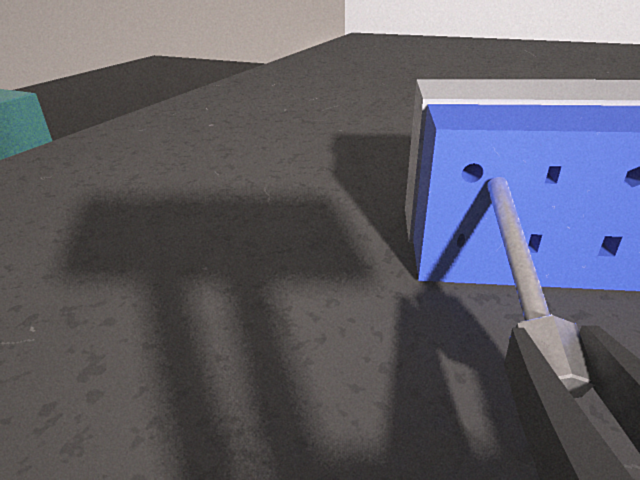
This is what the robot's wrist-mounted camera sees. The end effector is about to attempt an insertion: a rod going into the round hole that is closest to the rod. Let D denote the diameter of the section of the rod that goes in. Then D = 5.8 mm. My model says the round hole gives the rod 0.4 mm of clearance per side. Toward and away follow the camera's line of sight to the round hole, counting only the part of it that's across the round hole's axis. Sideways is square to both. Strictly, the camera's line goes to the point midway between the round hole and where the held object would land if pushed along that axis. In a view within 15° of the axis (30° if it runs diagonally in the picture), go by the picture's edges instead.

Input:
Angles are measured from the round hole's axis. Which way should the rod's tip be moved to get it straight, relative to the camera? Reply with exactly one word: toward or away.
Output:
away

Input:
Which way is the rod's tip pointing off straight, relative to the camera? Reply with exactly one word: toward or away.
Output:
toward

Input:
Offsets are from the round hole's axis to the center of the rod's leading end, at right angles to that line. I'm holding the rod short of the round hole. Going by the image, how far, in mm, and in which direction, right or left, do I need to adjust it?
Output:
5 mm, left

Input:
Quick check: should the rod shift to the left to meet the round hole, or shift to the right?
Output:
It should shift to the left.

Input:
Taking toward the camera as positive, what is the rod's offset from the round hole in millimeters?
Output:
-6 mm

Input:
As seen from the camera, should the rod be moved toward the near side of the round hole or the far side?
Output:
near
